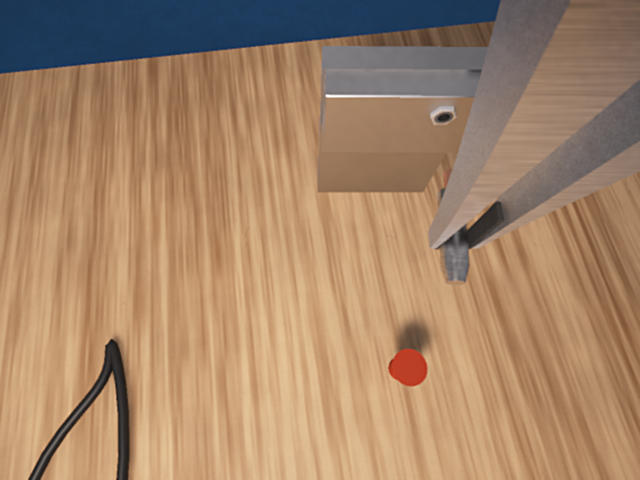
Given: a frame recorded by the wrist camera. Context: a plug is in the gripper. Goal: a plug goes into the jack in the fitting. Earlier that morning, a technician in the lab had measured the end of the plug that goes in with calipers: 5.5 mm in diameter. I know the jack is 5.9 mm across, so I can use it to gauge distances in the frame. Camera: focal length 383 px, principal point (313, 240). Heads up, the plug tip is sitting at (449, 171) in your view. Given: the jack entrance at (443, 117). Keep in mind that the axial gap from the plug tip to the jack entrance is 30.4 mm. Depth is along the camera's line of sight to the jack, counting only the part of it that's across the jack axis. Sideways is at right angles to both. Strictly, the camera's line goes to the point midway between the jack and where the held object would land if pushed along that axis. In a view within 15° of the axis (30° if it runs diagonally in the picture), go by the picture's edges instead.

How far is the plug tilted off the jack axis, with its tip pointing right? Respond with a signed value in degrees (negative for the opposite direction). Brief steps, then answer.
Tip at (449, 171)
50 mm back along its center line: (455, 276)
If it were straight, that would be at (464, 277)
The difference has a component of 8.5 px left
At about 2.58 px/mm, that's 8.5 / 2.58 = 3.3 mm
Its back end leans asin(3.3 / 50) = 4° that way, so its tip points right
So: 4

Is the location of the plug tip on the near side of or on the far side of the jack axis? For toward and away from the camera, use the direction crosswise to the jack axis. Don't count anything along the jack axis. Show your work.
Tip at (449, 171), jack at (443, 117)
Gap along the axis ≈ 30.4 mm
Pushed straight in, it lands at (441, 116)
Its miss has a component of 1.6 px to the near side
Scale that way ≈ 1.24 px/mm
Offset = 1.6 / 1.24 = 1.3 mm
So: near side

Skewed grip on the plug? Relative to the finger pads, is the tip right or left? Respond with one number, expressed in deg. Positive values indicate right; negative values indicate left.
4

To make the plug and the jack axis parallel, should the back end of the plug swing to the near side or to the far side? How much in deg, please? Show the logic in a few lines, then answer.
If it were straight, the plug would be seen about 62° from end-on
It's seen about 59° from end-on
Its back end leans 62 - 59 = 3° to the near side, so its tip points to the far side
So: 3° to the far side
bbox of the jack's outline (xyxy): [437, 113, 450, 121]
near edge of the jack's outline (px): (443, 114)
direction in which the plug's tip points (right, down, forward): [0.08, -0.93, 0.35]
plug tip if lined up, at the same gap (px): (451, 172)
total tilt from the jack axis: 4°
